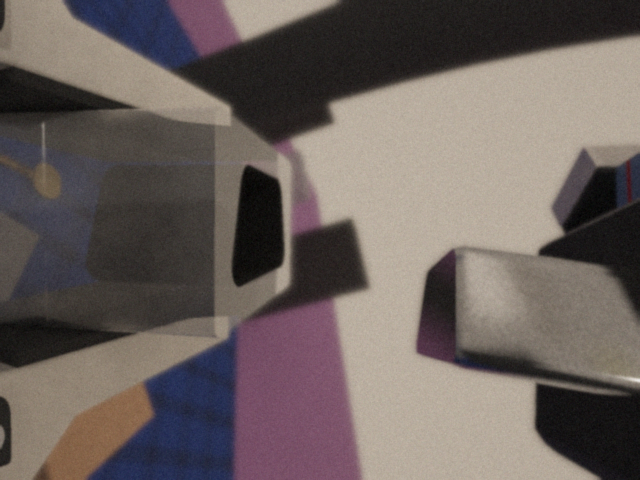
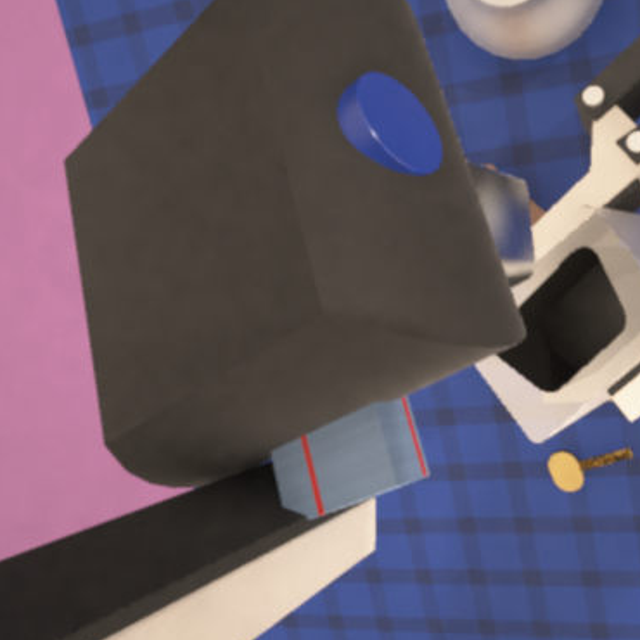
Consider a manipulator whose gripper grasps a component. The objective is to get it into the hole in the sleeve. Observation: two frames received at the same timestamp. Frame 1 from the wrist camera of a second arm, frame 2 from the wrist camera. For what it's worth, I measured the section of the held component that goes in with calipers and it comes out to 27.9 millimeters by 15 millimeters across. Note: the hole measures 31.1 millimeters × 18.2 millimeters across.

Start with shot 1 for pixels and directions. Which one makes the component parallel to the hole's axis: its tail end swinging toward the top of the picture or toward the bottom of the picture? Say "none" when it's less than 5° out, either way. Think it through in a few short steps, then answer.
Leading end at [434, 307]
20 mm back along its center line: [580, 330]
If it were straight, that would be at [581, 314]
The difference has a component of 16.7 px toward the bottom of the picture
At about 7.22 px/mm, that's 16.7 / 7.22 = 2.3 mm
Its tail end leans asin(2.3 / 20) = 7° that way, so its leading end points toward the top of the picture
Final answer: Up

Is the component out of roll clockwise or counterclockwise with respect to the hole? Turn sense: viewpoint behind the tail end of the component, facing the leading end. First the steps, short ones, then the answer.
Across its leading end, its midline runs from [429, 357] to [438, 260]
Matched to the hole, that would run from [426, 354] to [441, 259]
So it's rolled about 18° clockwise
Final answer: Clockwise

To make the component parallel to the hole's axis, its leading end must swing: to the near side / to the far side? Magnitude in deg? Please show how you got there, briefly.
Leading end at [434, 307]
20 mm back along its center line: [580, 330]
If it were straight, that would be at [581, 314]
The difference has a component of 0.8 px to the far side
At about 4.38 px/mm, that's 0.8 / 4.38 = 0.2 mm
Its tail end leans asin(0.2 / 20) = 1° that way, so its leading end points to the near side
Final answer: Far side, 1°

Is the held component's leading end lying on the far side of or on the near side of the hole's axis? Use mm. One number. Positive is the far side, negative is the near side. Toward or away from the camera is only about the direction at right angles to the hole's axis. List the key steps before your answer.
Shot 1: leading end at [434, 307], hole at [265, 224]
Shot 2: leading end at [473, 259], hole at [560, 326]
Let g be the gap along the axis, d the offset away from shot 1's camera, and s the offset downward in shot 1
s ≈ 12.5 mm
In shot 1 it looks 24.8 mm out along the axis: 0.96 g + 0.28 d - 0.03 s = 24.8
In shot 2 it looks 10.5 mm out along the axis: 0.42 g + 0.85 d + 0.31 s = 10.5
Solving: g = 28.0 mm, d = -6.0 mm
Final answer: -6.0

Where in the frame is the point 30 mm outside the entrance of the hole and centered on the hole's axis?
[440, 227]

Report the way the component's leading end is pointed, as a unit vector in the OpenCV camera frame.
[-0.98, -0.14, 0.13]

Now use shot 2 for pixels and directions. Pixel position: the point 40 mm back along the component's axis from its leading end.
[240, 230]

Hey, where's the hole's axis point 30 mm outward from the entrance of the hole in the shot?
[481, 348]

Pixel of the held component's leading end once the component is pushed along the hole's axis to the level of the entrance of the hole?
[548, 257]

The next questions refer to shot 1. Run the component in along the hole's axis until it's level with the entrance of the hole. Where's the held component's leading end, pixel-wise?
[250, 298]

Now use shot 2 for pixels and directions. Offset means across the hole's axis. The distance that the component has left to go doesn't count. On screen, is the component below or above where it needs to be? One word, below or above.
above

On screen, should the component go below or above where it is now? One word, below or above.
below
